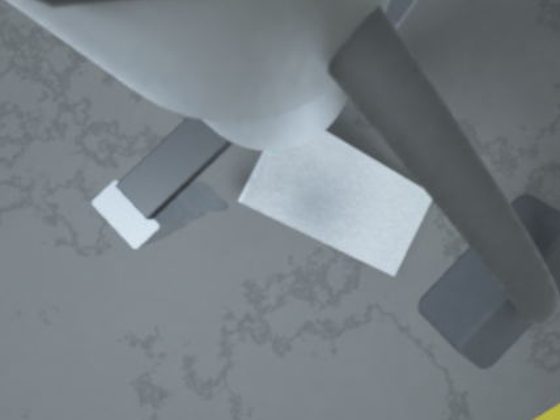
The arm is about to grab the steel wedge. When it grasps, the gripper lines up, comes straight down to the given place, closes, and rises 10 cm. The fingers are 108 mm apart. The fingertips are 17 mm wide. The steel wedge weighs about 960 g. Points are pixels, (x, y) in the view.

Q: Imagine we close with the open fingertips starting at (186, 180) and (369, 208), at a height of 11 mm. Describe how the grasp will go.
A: A finger hits the steel wedge on the way in.
